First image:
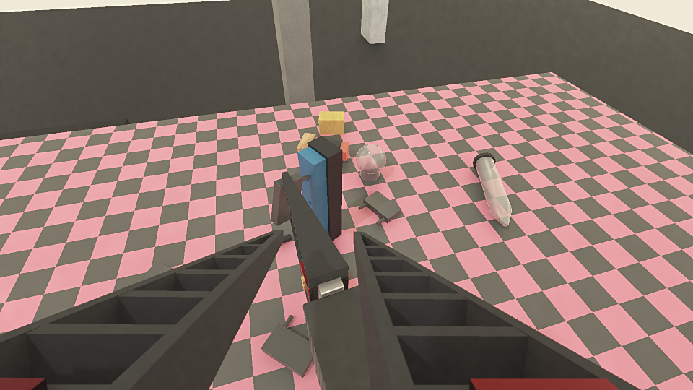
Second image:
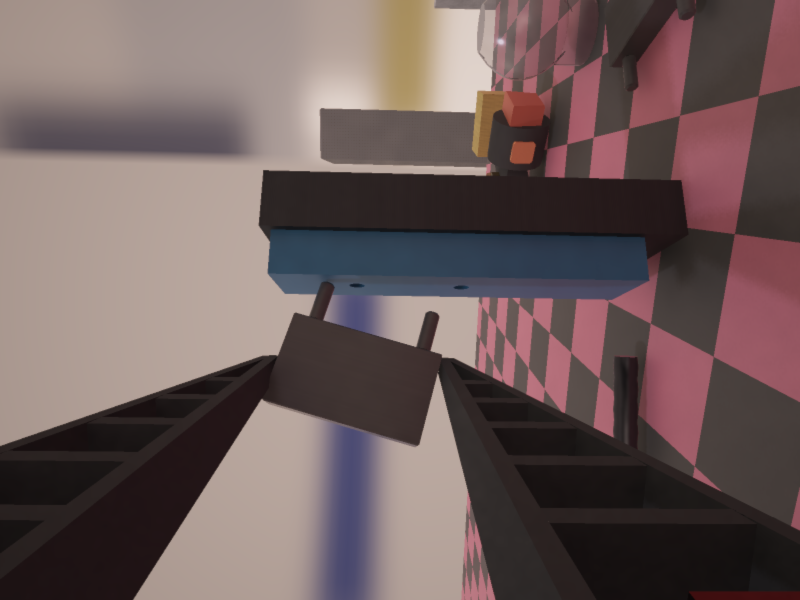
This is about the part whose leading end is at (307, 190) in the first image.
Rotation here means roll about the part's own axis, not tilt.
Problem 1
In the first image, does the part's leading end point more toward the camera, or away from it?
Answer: away
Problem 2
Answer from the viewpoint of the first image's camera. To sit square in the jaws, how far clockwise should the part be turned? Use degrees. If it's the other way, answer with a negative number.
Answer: -1
